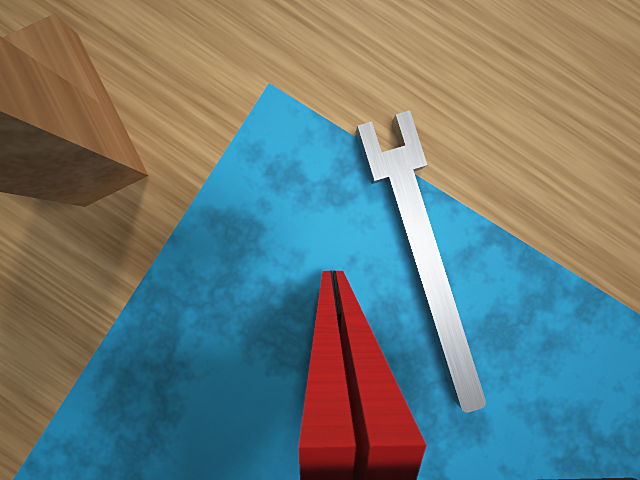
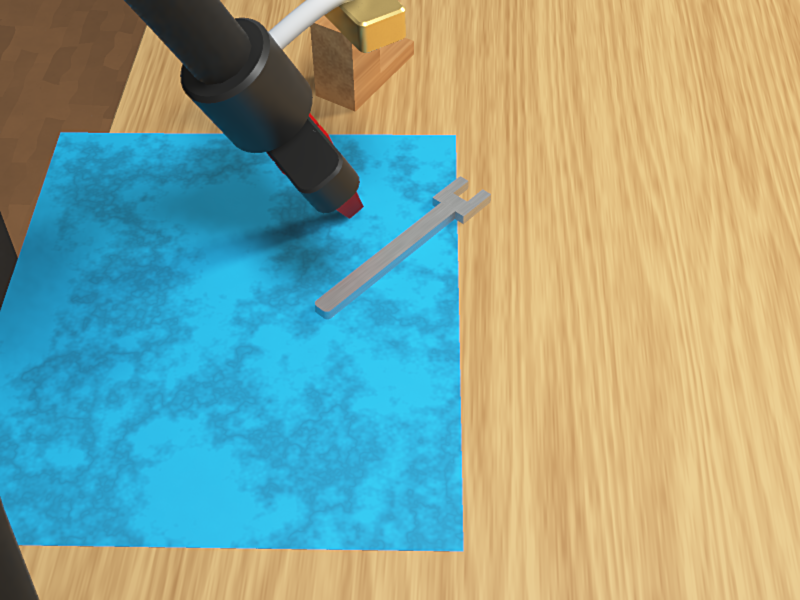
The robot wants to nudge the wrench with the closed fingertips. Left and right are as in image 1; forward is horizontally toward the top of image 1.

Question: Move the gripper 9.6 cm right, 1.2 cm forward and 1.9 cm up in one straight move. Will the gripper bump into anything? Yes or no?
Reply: No

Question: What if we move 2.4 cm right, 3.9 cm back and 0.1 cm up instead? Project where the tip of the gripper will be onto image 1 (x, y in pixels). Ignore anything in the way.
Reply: (376, 351)

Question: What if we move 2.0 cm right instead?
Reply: (368, 280)

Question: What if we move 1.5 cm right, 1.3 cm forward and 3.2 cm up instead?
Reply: (370, 258)

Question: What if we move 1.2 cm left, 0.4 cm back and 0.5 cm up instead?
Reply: (310, 288)

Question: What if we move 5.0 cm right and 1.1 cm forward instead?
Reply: (420, 260)
